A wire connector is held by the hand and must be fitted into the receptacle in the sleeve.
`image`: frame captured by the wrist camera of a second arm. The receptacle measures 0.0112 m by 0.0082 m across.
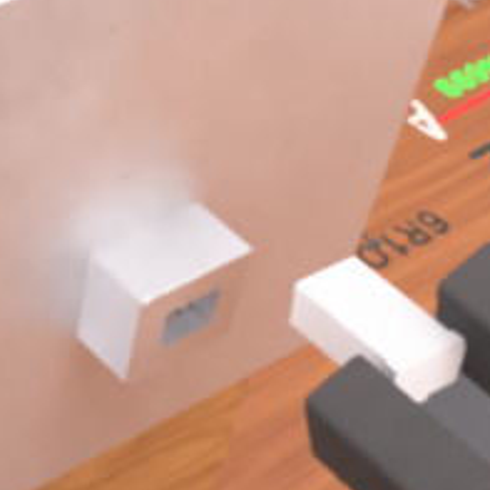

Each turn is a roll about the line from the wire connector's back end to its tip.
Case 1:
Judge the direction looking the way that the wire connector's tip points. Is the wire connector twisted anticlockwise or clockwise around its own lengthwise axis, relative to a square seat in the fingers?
Clockwise
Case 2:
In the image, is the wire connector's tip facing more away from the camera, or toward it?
Away
